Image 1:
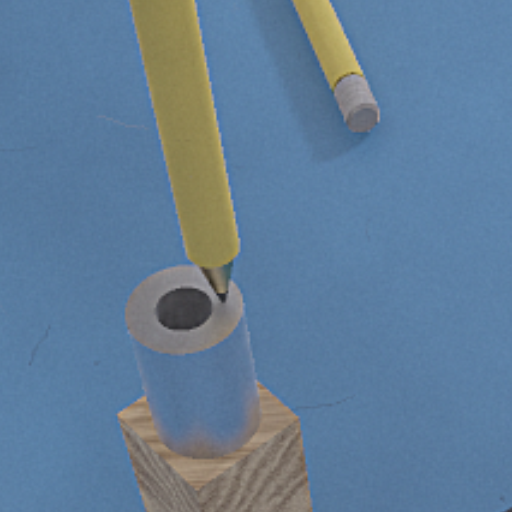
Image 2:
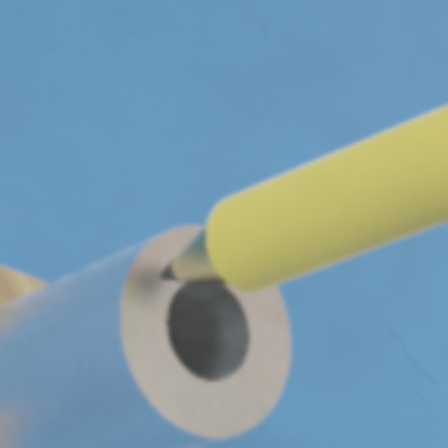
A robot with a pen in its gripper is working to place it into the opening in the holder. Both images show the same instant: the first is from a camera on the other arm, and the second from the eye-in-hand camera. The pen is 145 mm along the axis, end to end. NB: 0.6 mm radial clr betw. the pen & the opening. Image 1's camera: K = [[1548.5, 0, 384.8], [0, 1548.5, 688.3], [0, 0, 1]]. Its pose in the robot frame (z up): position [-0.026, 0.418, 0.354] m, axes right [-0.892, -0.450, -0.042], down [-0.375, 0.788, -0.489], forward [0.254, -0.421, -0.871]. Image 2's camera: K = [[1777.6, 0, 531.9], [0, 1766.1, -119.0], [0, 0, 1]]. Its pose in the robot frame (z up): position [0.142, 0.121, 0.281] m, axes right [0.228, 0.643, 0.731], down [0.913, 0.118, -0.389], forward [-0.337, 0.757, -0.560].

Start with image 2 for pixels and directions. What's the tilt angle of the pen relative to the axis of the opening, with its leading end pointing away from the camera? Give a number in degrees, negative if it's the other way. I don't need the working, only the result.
1
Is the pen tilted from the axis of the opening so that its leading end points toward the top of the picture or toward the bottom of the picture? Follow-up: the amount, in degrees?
up, 1 degree
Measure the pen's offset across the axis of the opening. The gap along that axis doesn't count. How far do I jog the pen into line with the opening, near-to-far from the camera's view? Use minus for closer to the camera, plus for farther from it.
+3.4 mm
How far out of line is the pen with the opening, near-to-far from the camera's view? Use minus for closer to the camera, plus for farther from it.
-3.4 mm
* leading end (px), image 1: x=223, y=300
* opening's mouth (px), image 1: x=183, y=308
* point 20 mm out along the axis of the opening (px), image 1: x=167, y=232
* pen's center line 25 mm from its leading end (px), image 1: x=203, y=201
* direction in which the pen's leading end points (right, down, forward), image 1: [0.06, 0.50, 0.86]
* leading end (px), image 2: x=164, y=275
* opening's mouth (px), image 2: x=208, y=328
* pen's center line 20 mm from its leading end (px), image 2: x=285, y=227
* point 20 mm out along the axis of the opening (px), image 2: x=332, y=280
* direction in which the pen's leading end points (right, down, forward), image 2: [-0.73, 0.37, 0.57]
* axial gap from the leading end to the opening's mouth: 0.2 mm
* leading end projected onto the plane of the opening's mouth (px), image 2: x=163, y=275
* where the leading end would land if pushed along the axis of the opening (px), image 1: x=223, y=301
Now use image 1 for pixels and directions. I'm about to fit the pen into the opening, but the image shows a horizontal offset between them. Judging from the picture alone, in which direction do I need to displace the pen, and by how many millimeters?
Left, 7.9 mm.
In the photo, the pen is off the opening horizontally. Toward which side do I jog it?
The left side
